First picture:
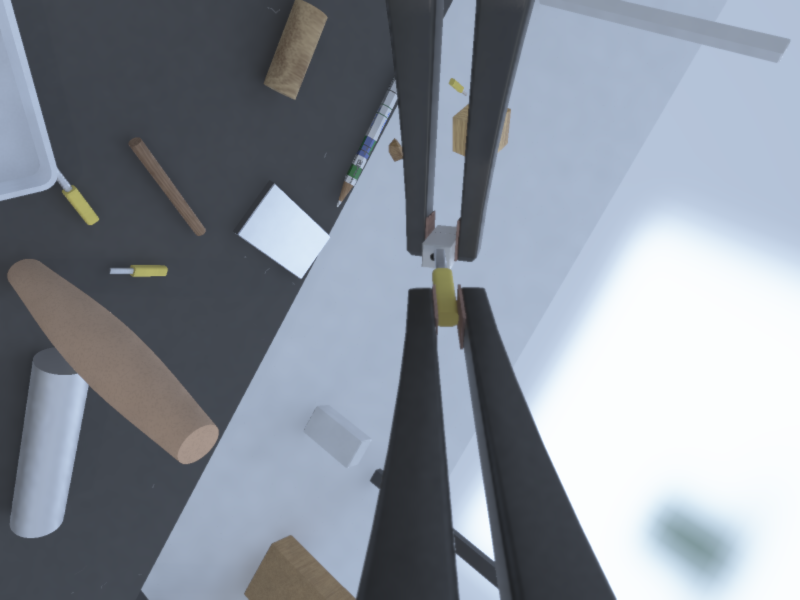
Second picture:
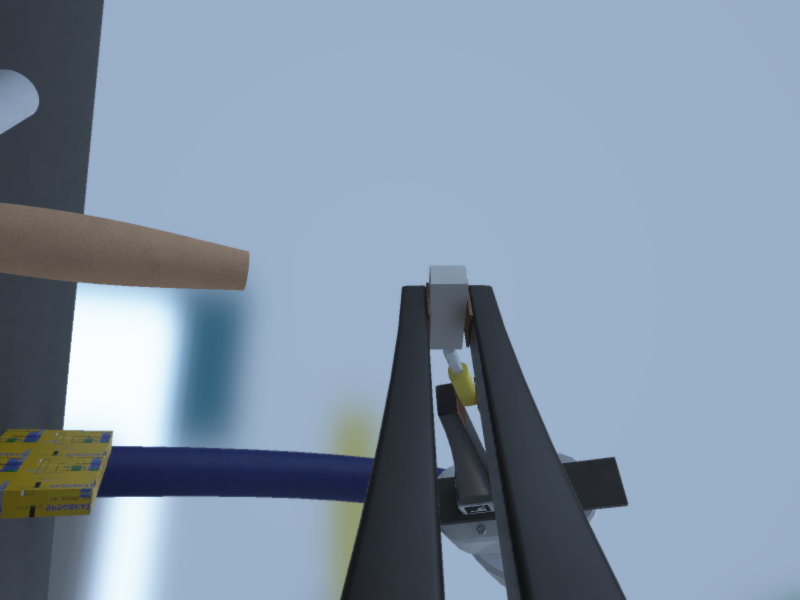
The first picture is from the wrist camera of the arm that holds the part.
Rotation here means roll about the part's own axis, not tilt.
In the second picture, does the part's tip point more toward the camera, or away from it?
toward
